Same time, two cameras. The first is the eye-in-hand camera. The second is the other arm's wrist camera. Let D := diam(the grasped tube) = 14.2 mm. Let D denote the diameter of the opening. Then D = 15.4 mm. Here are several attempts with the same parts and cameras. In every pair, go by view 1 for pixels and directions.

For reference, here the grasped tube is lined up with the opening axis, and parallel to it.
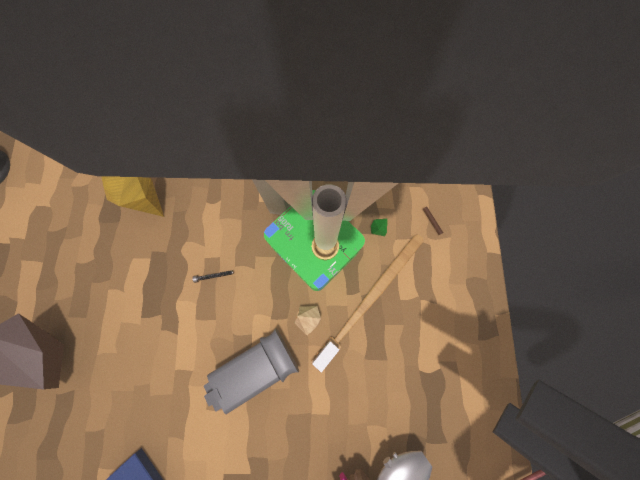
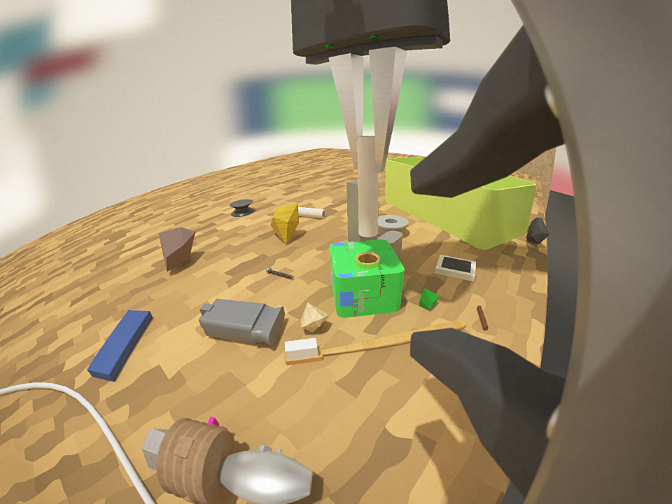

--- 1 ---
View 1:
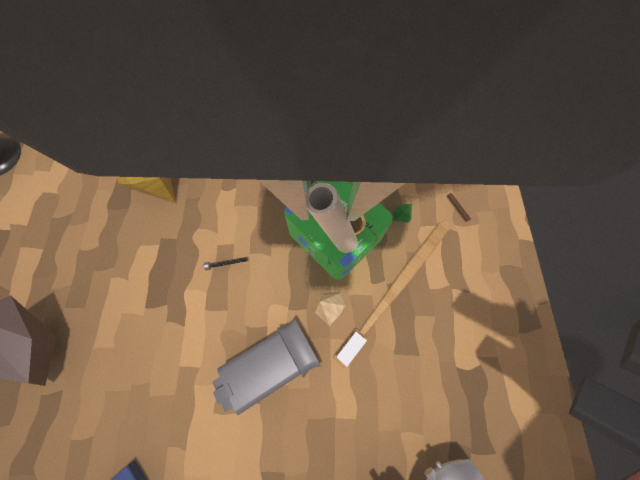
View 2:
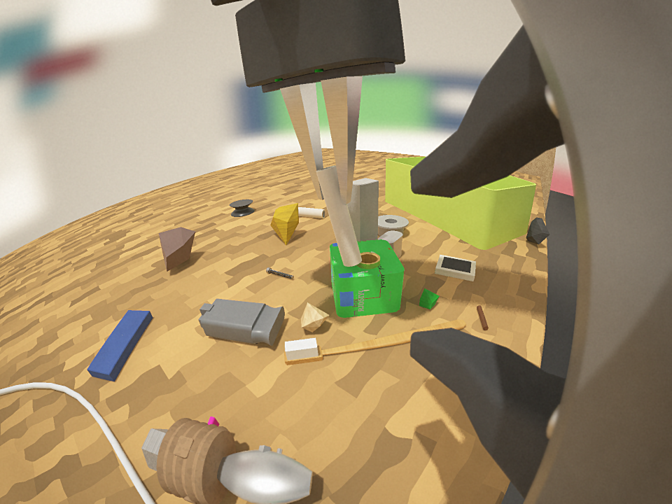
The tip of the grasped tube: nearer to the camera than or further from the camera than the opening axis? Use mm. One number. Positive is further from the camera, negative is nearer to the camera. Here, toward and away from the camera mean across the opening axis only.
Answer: -15.6
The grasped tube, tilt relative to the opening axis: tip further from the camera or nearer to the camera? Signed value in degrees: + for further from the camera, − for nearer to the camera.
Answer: 7.9
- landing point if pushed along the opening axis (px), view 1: (346, 243)

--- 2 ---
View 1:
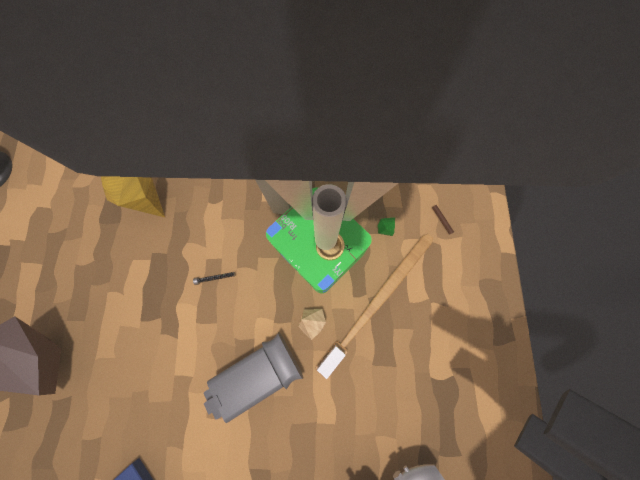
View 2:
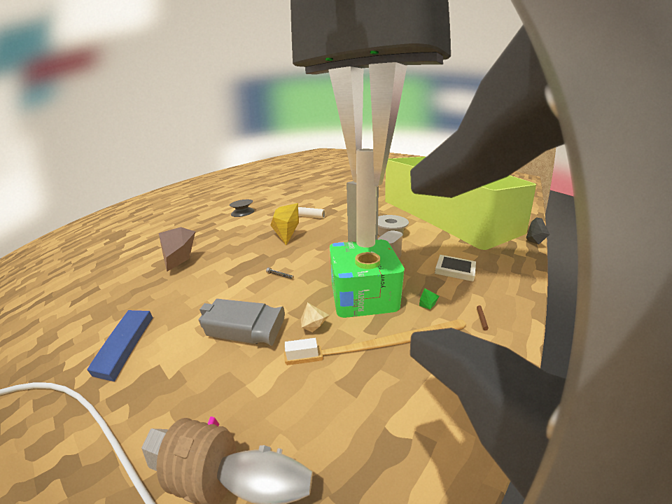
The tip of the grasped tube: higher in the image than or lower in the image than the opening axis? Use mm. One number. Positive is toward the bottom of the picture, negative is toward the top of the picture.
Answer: -1.4
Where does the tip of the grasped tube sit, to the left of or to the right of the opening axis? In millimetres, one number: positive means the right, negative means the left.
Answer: -2.8
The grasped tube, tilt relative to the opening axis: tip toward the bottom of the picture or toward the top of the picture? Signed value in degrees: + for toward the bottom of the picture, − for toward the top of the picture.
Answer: -1.0
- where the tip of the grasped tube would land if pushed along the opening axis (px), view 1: (326, 243)
